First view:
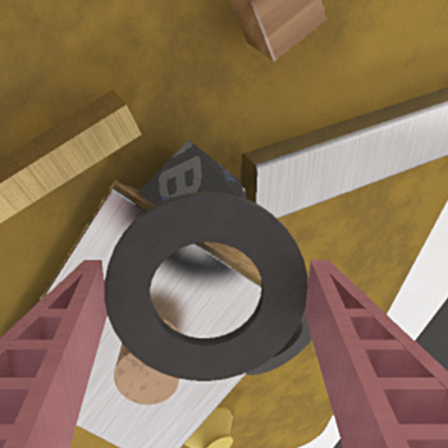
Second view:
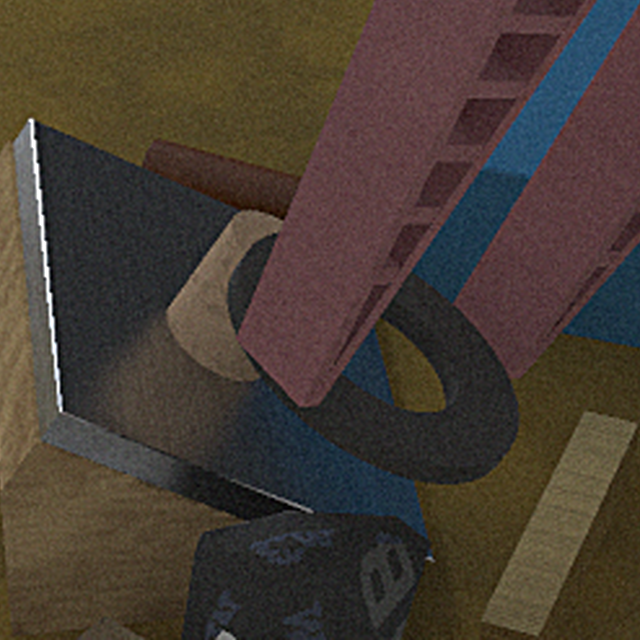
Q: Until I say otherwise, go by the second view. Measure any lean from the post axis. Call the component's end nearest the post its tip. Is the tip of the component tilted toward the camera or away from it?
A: away
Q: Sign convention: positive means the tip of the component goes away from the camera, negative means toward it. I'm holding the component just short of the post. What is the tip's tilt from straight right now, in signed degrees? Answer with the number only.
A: 3
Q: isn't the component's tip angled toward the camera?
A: no
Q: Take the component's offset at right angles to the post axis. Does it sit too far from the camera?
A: No.
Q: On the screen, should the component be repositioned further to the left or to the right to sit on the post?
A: It should be repositioned further to the left.
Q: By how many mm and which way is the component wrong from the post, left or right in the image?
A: 25.1 mm right
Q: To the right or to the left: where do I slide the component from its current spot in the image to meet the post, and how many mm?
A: To the left, 25.1 mm
